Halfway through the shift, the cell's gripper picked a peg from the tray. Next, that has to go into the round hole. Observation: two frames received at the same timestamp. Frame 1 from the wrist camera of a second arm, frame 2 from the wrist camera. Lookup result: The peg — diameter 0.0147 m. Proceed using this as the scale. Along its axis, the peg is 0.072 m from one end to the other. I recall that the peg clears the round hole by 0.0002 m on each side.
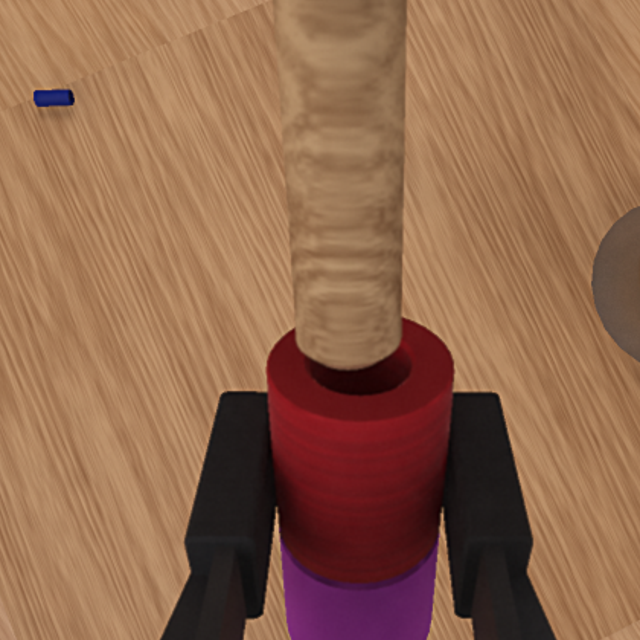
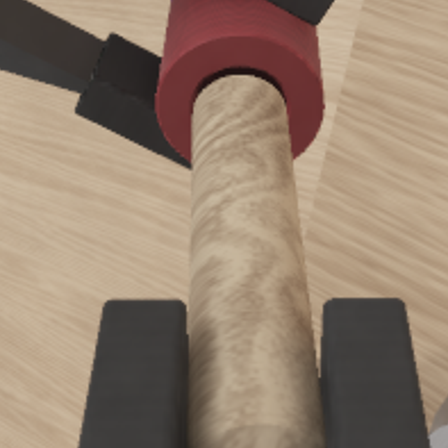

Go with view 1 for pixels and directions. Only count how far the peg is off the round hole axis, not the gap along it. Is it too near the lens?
Yes
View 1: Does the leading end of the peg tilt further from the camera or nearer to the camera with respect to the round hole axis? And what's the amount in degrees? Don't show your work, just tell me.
nearer, 2 degrees
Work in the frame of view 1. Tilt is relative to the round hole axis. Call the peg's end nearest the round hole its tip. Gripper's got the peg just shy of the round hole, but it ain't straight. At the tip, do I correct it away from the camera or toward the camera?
Away
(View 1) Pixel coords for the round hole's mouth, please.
(360, 359)
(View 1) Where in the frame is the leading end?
(349, 347)
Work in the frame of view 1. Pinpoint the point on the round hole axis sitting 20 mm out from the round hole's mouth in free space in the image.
(361, 235)
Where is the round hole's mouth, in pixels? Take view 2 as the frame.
(240, 109)
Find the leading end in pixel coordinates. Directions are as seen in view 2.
(239, 108)
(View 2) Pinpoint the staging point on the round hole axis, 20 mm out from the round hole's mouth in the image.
(238, 182)
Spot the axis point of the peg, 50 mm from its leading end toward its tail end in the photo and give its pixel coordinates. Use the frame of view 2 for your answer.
(251, 335)
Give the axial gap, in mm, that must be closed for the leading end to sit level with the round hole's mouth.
2.9 mm
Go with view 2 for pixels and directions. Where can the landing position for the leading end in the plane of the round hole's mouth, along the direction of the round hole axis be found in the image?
(239, 98)
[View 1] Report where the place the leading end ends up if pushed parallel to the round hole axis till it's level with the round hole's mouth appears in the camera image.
(349, 364)
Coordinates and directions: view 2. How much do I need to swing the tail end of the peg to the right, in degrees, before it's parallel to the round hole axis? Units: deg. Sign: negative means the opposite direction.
-2
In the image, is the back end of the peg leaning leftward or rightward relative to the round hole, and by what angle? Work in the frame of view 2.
Rightward, 2°
